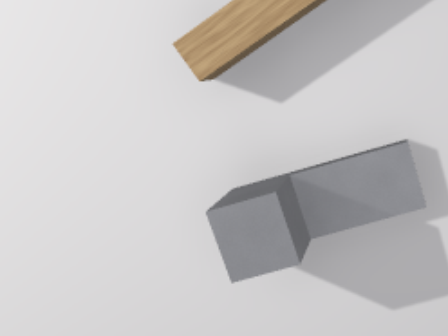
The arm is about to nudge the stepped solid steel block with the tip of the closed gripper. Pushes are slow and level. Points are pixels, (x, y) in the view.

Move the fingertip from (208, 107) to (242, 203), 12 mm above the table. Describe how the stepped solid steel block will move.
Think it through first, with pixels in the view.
In the view, it goes mostly down.
The center of mass is at (291, 213).
The push's line passes left of the center of mass.
Pushing down, left of the center of mass, turns it counterclockwise.
Answer: It slides, and turns counterclockwise by about 25° (seen from above).
